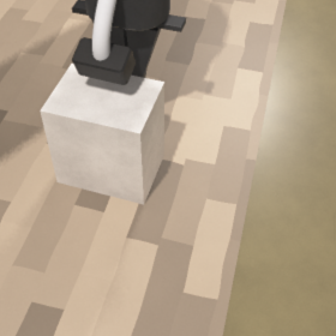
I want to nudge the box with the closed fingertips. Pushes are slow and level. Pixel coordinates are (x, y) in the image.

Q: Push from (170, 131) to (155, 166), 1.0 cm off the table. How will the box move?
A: It slides, and turns clockwise by about 25° (seen from above).
